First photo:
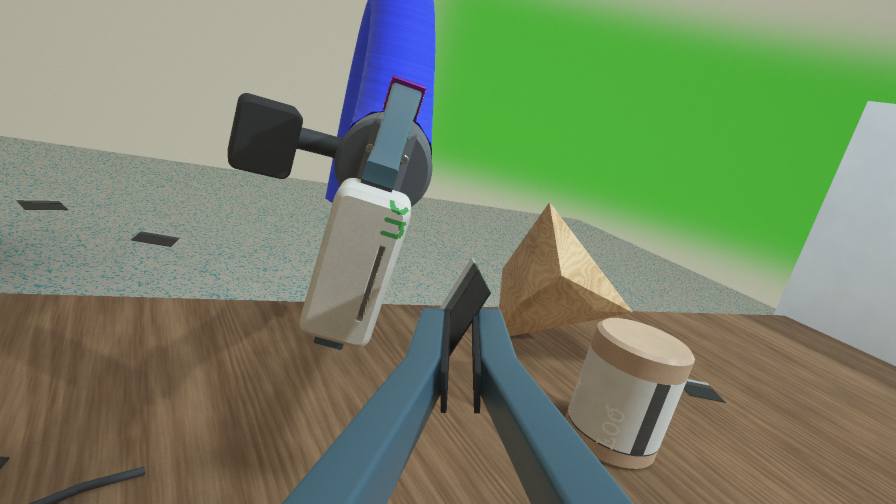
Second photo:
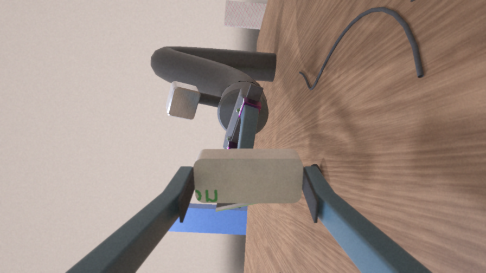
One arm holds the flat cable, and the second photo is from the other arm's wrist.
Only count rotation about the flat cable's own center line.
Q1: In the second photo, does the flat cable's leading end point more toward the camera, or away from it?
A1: Toward
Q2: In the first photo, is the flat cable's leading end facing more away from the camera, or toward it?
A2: Away
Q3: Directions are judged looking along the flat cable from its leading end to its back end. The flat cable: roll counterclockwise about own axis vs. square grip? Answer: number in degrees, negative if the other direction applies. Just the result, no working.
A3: 31
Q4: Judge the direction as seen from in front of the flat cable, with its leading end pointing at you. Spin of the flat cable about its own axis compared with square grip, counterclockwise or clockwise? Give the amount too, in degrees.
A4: Counterclockwise, 31°
